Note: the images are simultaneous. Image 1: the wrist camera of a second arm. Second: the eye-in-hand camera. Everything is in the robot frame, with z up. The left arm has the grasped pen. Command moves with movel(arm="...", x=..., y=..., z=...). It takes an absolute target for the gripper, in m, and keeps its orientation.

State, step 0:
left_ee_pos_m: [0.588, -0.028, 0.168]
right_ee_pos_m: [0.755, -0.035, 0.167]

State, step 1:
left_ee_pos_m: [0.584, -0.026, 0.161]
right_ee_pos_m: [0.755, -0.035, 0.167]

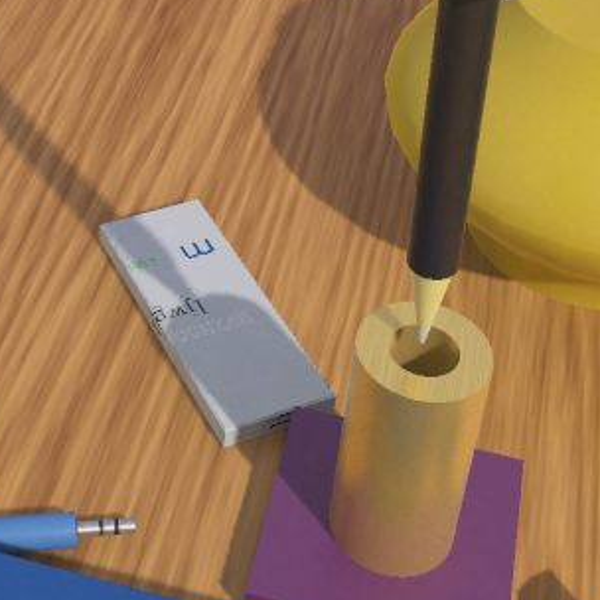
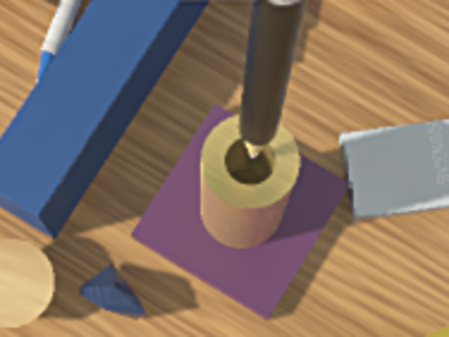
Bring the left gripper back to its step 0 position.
movel(arm="left", x=0.588, y=-0.028, z=0.168)
